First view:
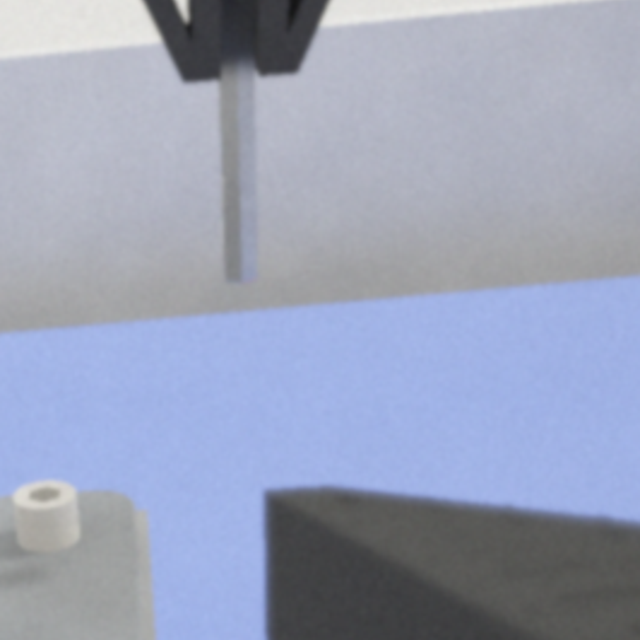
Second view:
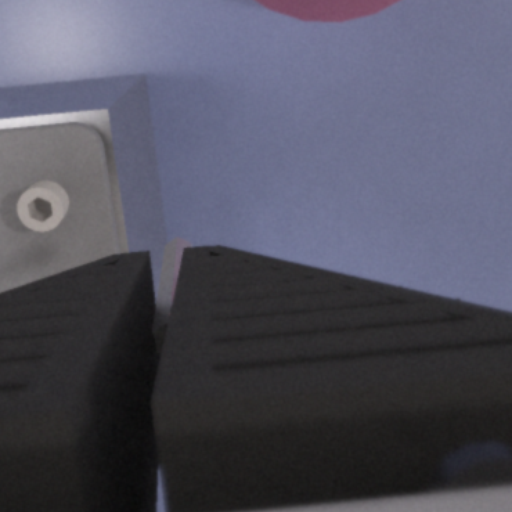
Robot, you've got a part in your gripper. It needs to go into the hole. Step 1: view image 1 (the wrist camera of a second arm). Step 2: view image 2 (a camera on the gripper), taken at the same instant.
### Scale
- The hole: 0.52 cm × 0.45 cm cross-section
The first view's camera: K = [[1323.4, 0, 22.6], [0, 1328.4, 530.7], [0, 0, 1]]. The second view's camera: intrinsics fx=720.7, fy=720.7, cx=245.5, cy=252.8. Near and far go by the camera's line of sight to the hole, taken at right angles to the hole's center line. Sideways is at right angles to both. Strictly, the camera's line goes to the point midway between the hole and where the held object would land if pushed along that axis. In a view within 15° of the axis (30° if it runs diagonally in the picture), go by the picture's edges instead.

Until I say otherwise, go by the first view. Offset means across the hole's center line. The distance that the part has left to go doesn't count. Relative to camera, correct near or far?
Far
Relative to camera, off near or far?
Near
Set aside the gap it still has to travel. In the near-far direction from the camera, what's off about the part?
It's too near the camera.
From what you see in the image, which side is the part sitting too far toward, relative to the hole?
The right
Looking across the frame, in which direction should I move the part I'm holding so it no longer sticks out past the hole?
To the left.
